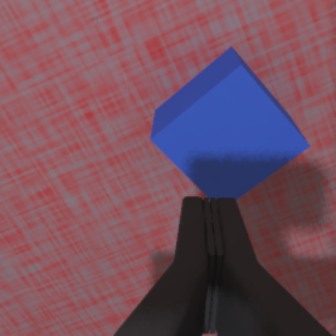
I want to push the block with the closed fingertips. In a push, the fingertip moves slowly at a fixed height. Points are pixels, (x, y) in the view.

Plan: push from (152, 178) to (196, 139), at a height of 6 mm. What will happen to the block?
It slides along with almost no turn.
